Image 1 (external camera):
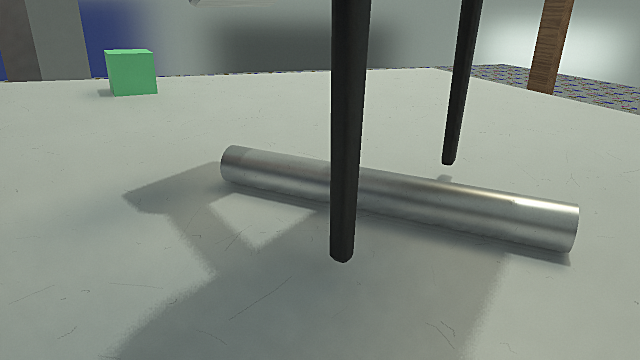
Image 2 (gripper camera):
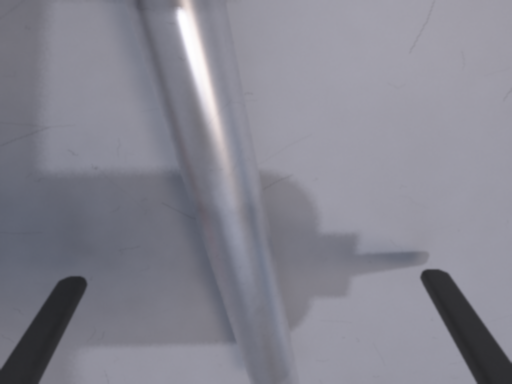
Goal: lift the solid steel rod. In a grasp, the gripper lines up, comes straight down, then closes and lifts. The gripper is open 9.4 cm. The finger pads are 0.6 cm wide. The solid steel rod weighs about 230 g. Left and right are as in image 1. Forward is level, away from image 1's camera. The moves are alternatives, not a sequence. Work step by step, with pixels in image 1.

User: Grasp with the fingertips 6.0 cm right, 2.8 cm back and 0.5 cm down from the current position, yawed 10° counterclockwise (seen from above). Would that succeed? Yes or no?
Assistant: Open fingertips: [633, 347] and [582, 197]
Their height above the table: 0.2 cm
Way in: clear.
Between the pads: nothing. They close 0.7 cm to the side of it.
Answer: No

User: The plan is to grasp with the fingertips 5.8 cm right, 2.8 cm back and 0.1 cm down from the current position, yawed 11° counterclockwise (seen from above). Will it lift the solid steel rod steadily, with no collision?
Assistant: Open fingertips: [635, 336] and [577, 189]
Their height above the table: 0.6 cm
Way in: clear.
Between the pads: nothing. They close 0.5 cm to the side of it.
Answer: No.
